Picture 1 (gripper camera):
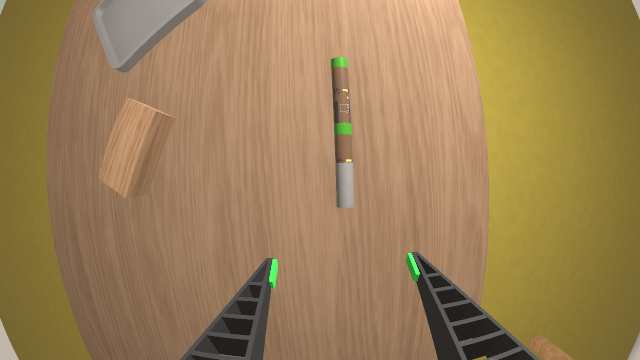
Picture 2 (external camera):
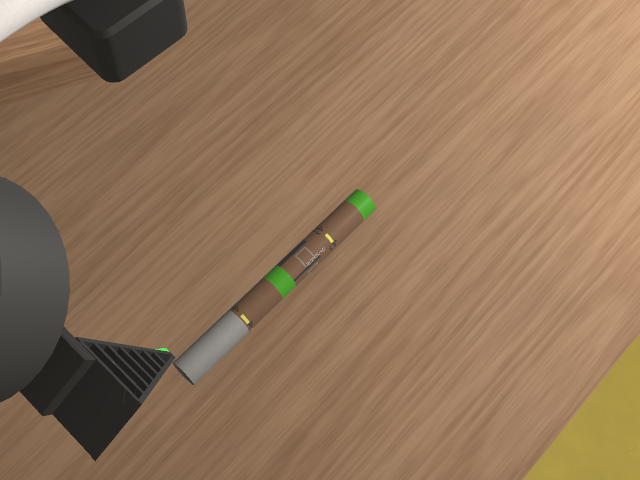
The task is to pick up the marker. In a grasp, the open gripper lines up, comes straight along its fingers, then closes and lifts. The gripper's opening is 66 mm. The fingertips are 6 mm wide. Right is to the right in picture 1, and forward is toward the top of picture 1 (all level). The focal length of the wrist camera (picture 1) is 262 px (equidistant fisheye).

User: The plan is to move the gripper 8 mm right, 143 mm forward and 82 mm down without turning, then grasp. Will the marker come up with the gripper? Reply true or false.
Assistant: false

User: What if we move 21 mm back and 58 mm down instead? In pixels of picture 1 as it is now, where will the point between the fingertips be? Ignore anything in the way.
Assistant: (336, 262)

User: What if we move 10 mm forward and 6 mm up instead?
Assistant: (344, 244)

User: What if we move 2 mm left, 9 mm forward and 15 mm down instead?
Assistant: (336, 236)

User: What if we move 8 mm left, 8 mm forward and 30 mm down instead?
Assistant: (326, 232)
